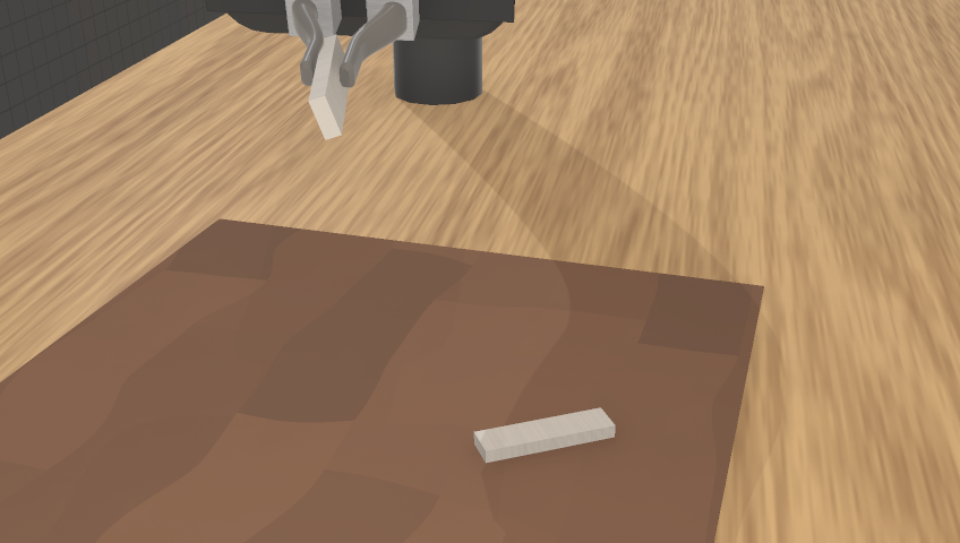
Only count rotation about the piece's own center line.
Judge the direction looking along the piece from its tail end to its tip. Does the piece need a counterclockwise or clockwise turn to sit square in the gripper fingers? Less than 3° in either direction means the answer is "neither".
counterclockwise

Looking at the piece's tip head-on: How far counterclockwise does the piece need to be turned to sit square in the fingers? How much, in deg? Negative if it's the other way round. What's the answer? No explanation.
-18
